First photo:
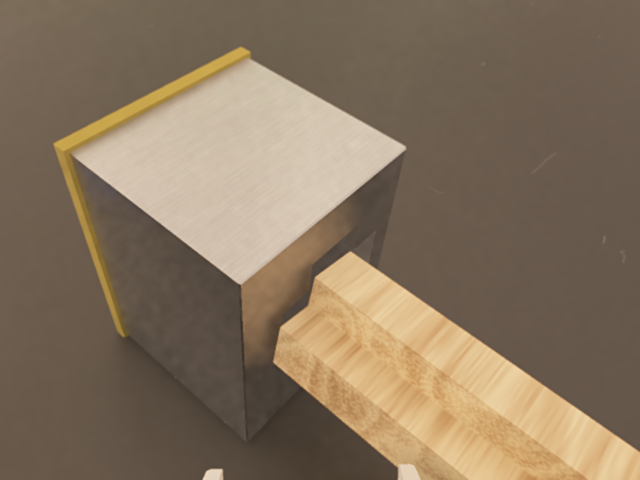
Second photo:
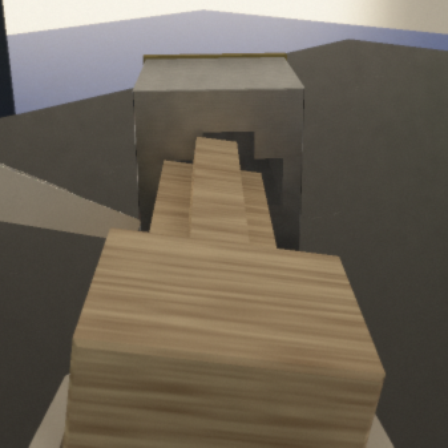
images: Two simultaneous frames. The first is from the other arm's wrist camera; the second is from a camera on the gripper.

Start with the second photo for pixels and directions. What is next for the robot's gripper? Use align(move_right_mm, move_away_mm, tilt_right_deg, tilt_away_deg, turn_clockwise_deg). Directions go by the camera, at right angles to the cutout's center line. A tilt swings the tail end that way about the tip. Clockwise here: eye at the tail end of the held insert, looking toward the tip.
align(8.1, 1.2, 1, 0, -9)
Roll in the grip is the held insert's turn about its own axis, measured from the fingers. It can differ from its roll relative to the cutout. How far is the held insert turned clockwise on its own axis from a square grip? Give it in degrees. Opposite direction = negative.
9
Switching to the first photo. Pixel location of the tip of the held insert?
(321, 309)
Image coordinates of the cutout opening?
(329, 290)
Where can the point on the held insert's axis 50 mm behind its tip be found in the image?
(456, 413)
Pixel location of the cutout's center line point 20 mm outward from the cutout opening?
(379, 325)
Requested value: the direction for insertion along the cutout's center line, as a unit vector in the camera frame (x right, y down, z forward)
[-0.76, -0.52, 0.38]
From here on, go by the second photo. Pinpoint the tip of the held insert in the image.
(209, 184)
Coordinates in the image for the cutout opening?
(229, 183)
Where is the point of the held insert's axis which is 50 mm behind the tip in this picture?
(209, 240)
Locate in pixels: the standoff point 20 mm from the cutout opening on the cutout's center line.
(231, 202)
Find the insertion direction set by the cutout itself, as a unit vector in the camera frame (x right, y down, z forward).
[-0.03, -0.30, 0.95]
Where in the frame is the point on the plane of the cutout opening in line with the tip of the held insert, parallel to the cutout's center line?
(209, 182)
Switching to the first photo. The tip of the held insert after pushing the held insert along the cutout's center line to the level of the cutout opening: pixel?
(313, 304)
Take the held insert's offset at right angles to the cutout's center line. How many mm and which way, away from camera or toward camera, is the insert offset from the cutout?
4.8 mm toward the camera.
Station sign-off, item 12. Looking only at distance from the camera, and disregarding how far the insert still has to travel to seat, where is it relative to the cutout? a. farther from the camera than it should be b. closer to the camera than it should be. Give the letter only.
b
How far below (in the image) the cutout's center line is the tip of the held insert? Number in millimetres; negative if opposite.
6.7
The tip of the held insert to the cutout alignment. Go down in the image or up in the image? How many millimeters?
Up, 6.7 mm
